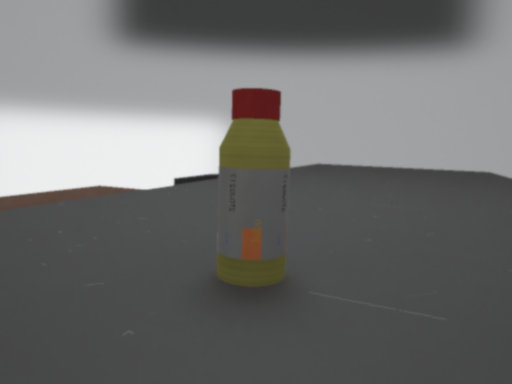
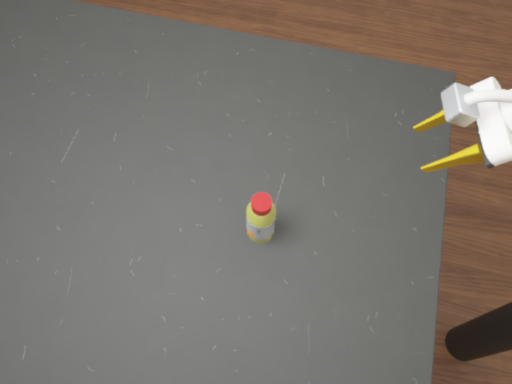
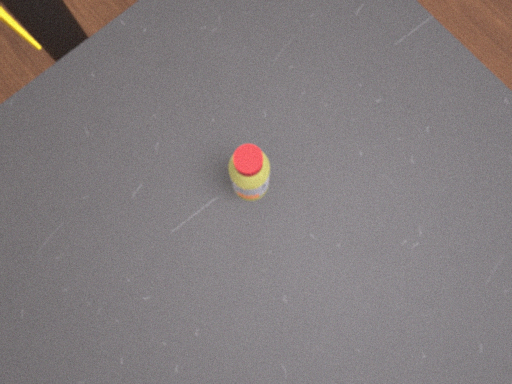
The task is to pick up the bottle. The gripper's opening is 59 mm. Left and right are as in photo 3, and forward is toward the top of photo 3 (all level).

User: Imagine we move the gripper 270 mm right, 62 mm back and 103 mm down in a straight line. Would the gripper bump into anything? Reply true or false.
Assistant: true
